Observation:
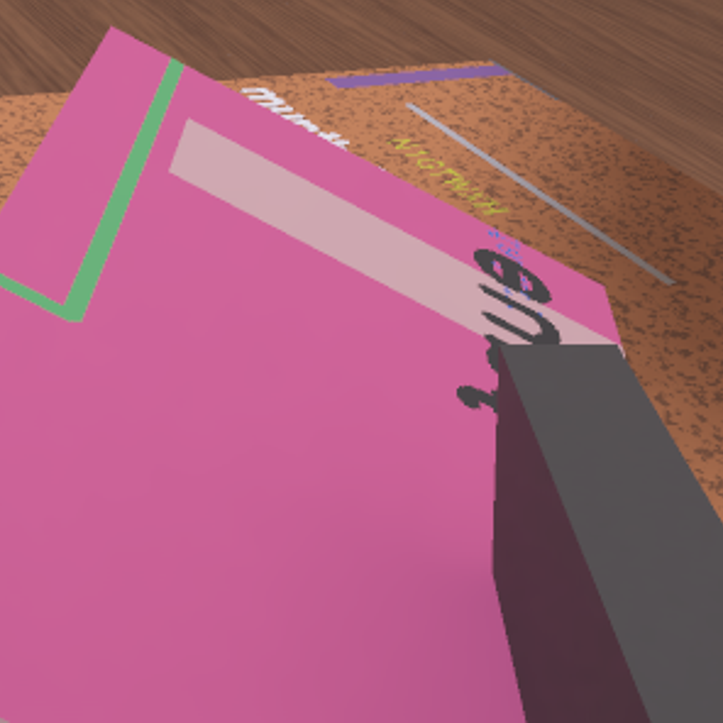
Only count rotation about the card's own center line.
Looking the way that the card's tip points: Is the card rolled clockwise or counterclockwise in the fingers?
clockwise
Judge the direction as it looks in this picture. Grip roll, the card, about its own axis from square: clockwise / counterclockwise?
clockwise
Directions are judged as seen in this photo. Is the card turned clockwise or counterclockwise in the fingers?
clockwise
